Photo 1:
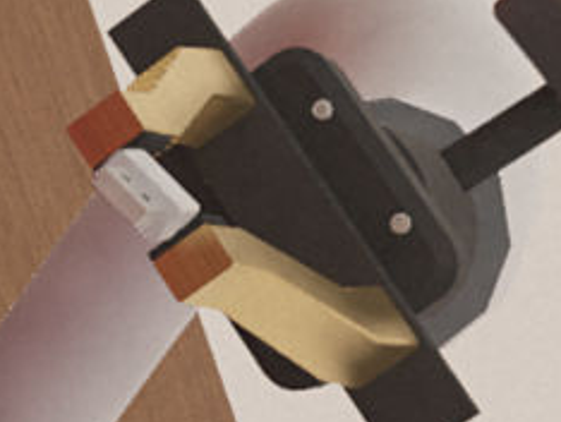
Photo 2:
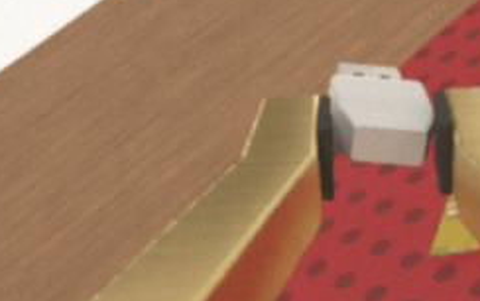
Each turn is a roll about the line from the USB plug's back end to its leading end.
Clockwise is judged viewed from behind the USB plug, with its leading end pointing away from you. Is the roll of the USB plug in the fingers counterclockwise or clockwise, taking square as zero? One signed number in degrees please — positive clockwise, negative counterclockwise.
11
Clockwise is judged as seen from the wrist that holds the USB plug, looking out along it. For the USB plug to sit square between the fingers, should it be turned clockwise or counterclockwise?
Counterclockwise
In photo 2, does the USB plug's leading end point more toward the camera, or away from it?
Away
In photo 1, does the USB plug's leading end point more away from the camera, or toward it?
Toward
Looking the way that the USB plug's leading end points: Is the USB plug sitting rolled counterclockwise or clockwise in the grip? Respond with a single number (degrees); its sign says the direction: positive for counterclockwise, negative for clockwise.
-11
